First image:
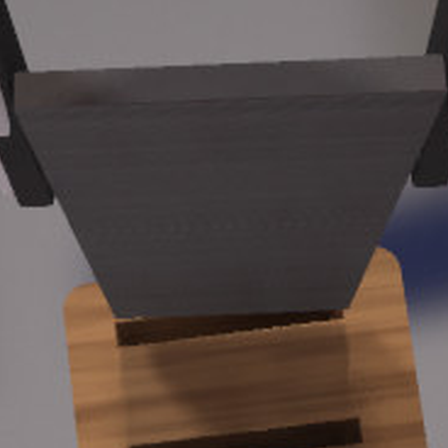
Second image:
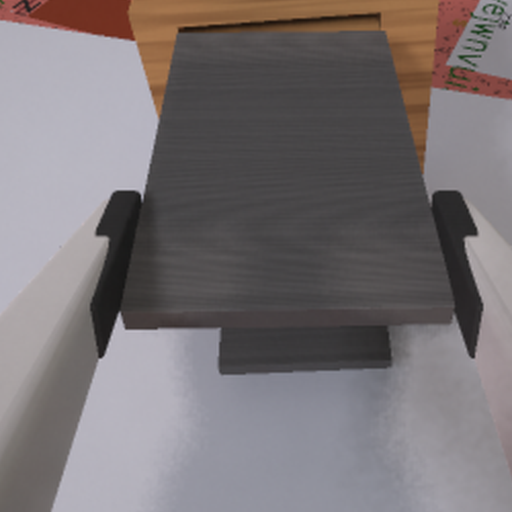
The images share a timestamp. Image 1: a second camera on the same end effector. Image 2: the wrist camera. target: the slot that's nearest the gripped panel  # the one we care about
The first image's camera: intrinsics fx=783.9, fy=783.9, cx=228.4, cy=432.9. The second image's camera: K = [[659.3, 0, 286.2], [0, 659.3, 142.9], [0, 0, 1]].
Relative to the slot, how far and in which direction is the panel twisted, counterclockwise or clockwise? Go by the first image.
It's twisted 5° clockwise.
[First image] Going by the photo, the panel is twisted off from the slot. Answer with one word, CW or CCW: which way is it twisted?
CW
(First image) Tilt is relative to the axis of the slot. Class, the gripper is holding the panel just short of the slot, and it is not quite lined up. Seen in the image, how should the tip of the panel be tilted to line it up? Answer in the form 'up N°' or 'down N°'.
up 4°
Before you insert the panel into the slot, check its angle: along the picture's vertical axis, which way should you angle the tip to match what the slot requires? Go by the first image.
Up
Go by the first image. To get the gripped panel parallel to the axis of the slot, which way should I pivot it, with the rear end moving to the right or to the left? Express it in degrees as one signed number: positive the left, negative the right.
1
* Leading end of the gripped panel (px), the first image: (231, 304)
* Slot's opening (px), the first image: (229, 320)
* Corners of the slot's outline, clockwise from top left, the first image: (115, 322), (340, 294), (344, 318), (118, 347)
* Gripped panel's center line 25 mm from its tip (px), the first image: (231, 261)
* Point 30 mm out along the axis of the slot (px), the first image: (226, 283)
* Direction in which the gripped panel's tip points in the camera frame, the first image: [0.01, 0.16, 0.99]
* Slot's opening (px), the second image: (279, 30)
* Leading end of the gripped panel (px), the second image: (281, 39)
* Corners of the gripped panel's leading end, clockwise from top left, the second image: (177, 32), (385, 30), (383, 47), (179, 49)
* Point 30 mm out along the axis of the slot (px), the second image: (278, 105)
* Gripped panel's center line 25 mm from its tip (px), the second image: (283, 99)
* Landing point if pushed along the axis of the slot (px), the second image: (281, 23)
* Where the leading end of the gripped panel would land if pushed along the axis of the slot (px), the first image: (232, 312)
